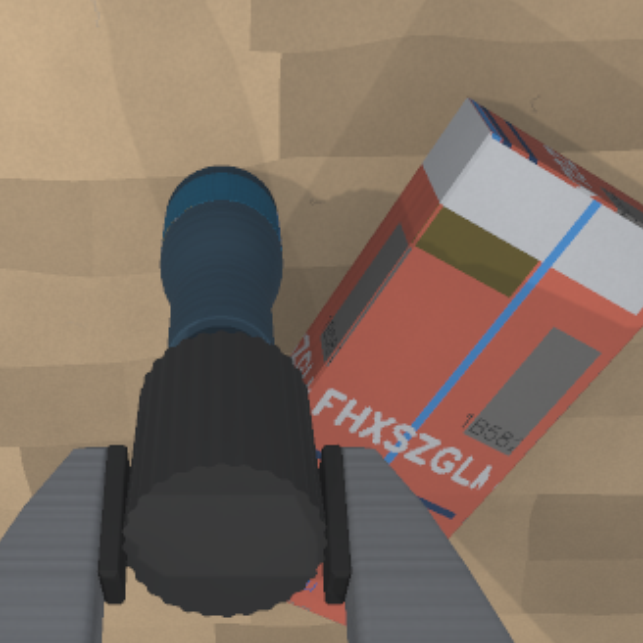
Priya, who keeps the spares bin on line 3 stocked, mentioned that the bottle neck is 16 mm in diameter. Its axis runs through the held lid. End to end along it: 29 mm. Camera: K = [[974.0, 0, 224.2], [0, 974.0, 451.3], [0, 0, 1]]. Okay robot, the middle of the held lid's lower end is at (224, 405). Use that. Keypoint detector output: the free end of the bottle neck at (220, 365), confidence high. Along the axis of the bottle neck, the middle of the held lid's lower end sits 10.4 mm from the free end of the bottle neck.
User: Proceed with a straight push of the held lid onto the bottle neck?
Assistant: Yes. It's lined up and straight, so slide it straight on.
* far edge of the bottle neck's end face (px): (220, 411)
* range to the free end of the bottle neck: 14.2 cm
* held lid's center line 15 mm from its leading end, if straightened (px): (224, 472)
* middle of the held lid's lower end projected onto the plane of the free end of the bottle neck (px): (224, 365)
